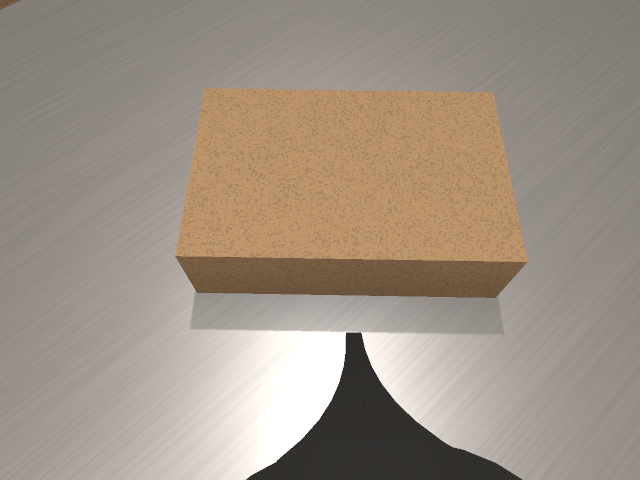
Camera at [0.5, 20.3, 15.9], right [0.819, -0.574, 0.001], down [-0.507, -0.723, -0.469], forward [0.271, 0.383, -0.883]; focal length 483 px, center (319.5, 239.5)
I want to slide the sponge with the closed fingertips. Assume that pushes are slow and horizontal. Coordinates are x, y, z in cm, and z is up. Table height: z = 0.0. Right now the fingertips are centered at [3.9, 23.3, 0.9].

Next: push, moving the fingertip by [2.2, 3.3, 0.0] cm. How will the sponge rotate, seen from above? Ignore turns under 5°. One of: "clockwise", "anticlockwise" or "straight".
straight

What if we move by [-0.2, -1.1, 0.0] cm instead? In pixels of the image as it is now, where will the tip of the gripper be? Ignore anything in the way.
[370, 370]
